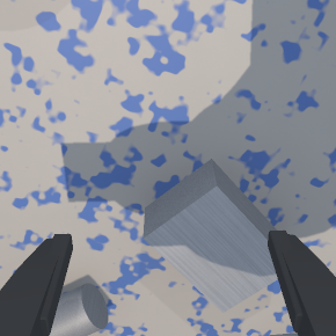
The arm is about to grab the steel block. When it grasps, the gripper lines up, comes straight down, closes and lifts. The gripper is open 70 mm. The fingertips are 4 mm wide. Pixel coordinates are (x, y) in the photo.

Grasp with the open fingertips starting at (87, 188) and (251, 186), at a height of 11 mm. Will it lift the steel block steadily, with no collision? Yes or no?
No
